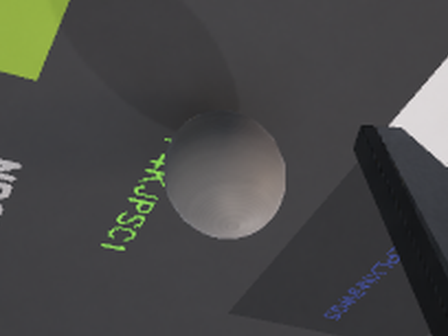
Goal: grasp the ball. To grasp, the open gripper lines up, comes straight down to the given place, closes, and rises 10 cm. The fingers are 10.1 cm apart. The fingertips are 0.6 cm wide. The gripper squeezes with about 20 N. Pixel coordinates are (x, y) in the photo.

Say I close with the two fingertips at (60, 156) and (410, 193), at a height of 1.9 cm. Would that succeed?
Yes
